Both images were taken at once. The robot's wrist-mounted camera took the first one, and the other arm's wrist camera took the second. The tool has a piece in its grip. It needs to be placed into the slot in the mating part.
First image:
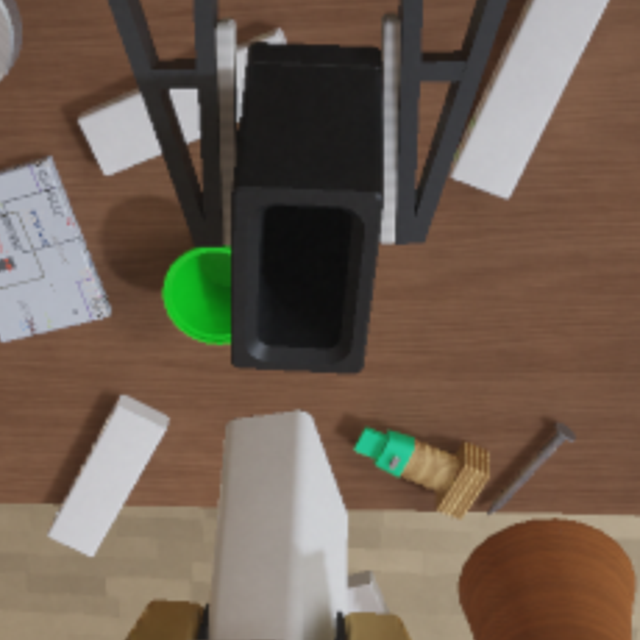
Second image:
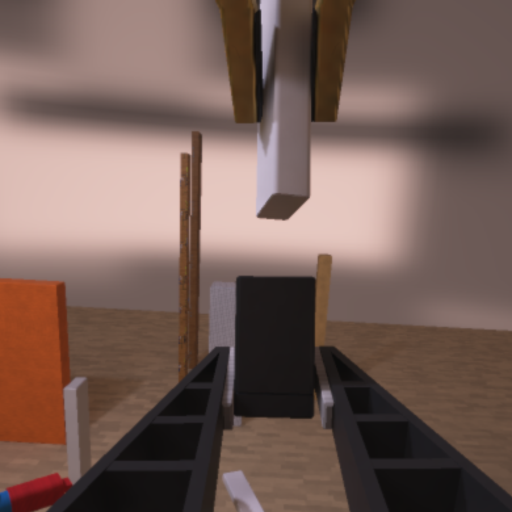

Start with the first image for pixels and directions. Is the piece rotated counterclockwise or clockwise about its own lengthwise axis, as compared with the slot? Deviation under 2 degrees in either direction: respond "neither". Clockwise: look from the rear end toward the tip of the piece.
counterclockwise
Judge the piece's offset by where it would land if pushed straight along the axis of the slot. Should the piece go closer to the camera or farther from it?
Closer
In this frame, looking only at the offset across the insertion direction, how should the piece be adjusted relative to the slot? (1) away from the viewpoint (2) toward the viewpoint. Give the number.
2
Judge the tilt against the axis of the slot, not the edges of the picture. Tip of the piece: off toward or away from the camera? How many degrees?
Toward, 2°
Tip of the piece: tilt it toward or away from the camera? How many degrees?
Away, 2°
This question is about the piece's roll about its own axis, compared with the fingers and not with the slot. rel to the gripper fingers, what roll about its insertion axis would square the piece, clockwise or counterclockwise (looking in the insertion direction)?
clockwise
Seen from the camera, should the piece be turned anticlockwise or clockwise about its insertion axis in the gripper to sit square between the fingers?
Clockwise
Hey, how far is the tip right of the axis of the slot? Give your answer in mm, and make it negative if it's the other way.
0
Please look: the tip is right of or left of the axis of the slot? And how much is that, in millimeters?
0 mm
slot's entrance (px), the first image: (301, 289)
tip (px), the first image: (289, 472)
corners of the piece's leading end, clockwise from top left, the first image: (222, 418), (308, 407), (349, 520), (272, 529)
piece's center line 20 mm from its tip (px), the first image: (281, 622)
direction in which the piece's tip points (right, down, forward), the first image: [0.07, -0.80, 0.59]
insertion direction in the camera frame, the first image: [0.07, -0.78, 0.62]
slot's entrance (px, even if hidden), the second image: (277, 283)
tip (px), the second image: (281, 208)
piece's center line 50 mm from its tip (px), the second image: (284, 28)
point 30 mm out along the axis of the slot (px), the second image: (279, 161)
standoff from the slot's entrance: 21 mm
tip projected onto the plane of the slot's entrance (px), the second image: (279, 287)
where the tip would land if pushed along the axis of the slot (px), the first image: (295, 344)
